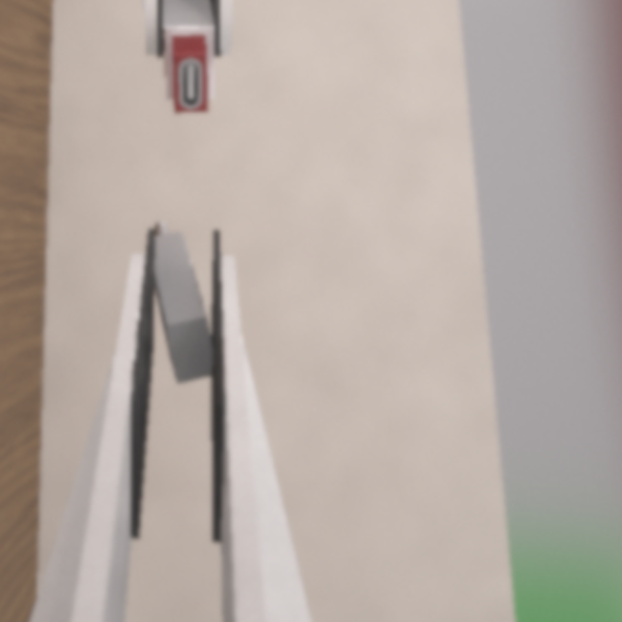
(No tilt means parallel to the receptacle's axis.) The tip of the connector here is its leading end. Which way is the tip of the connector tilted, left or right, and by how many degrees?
Left, 8 degrees
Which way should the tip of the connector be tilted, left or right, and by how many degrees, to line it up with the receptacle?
Right, 8 degrees
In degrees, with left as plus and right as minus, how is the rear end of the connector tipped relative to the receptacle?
-8°
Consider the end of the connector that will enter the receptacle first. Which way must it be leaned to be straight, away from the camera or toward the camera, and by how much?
Toward the camera, 5°
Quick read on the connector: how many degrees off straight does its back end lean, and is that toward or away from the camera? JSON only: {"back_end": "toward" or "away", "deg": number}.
{"back_end": "toward", "deg": 5}
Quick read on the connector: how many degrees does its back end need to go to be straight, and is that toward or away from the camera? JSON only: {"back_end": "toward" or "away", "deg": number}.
{"back_end": "away", "deg": 5}
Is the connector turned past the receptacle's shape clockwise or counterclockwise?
counterclockwise
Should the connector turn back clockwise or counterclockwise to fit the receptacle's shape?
clockwise
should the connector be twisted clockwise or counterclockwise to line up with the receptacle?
clockwise
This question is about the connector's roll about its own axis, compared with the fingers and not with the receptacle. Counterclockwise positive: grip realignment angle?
-9°
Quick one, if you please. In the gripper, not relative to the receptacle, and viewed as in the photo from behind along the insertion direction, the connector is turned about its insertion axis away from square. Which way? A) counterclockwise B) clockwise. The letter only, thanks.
A
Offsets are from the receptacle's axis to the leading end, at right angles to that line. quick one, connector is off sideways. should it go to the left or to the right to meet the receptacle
to the right
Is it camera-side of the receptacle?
No.
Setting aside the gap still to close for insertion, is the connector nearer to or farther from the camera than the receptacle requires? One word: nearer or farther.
farther
